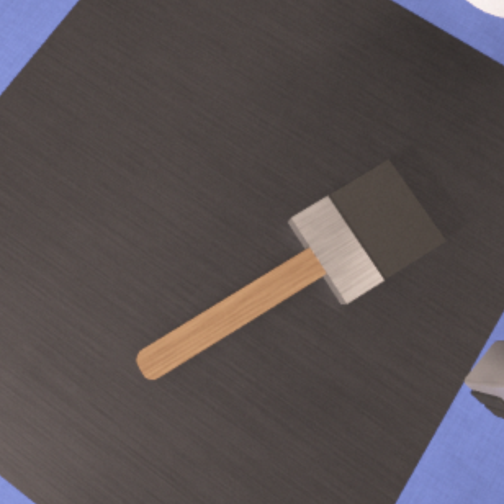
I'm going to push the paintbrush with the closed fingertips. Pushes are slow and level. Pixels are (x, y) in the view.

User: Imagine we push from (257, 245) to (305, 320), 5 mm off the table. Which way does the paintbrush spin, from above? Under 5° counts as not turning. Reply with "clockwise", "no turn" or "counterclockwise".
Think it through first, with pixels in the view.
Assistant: In the view, it goes mostly down.
The center of mass is at (316, 261).
The push's line passes left of the center of mass.
Pushing down, left of the center of mass, turns it counterclockwise.
Answer: counterclockwise
